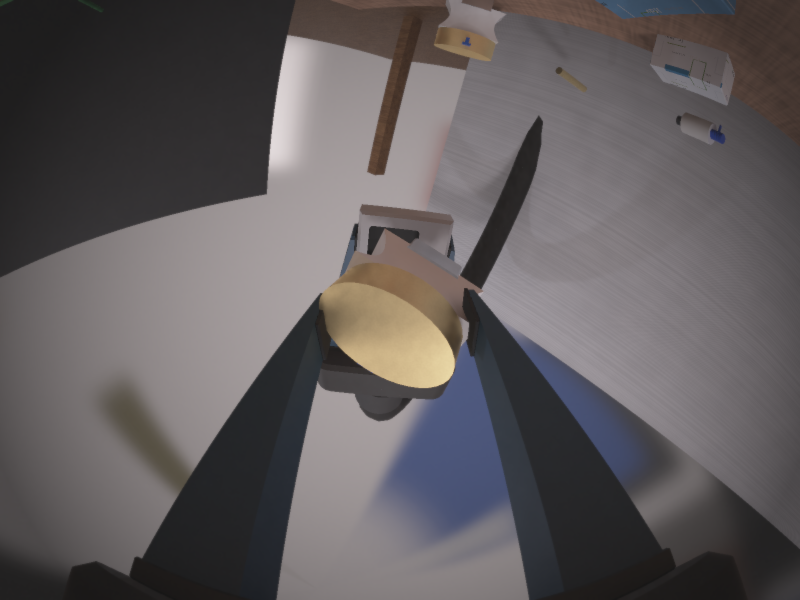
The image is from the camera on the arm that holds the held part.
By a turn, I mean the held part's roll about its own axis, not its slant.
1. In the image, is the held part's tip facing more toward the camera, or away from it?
away
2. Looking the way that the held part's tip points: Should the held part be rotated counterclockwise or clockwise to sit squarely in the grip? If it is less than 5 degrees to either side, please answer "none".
counterclockwise
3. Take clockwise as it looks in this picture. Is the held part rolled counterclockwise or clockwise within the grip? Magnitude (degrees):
28 degrees clockwise
